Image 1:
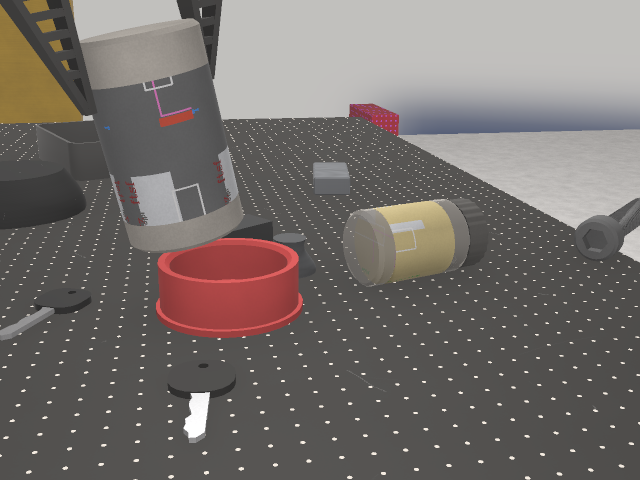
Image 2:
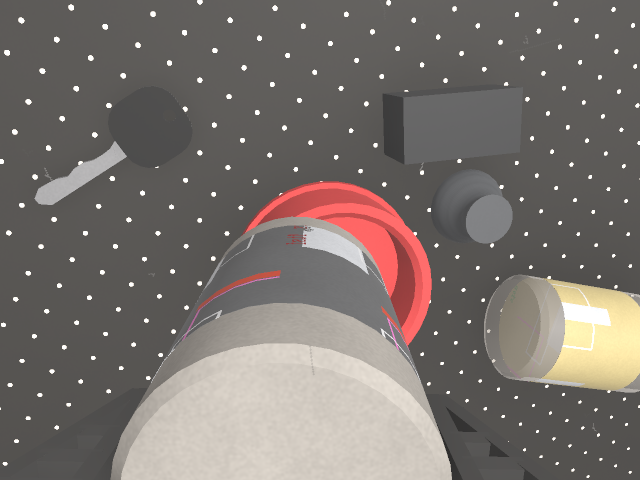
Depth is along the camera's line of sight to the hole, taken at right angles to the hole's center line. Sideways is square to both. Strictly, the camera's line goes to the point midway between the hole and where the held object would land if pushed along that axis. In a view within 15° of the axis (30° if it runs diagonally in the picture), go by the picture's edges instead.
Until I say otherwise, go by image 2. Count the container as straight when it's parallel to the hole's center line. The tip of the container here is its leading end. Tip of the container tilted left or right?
Right
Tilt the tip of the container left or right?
Left
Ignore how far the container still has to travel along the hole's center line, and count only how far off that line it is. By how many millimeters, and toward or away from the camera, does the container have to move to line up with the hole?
13 mm away from the camera.
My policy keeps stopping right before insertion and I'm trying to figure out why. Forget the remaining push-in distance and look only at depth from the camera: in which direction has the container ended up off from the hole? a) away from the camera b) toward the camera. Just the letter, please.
b
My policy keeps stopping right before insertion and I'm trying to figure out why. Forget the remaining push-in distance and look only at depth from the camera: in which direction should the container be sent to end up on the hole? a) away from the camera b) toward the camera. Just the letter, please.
a
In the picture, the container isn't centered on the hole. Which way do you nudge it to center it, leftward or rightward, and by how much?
Rightward, 12 mm
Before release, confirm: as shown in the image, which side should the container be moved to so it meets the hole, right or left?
Right
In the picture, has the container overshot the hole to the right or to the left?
It has overshot to the left.
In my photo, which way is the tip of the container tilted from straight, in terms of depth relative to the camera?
Away from the camera
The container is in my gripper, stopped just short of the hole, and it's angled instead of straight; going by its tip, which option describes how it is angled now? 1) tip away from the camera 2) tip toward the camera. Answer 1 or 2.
1
